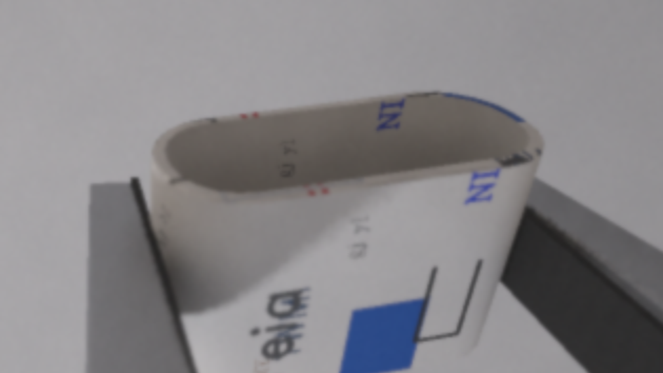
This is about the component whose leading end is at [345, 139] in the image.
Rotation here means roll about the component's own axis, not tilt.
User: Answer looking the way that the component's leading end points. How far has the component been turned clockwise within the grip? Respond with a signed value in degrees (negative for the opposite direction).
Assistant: 7

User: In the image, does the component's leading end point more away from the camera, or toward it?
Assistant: Toward
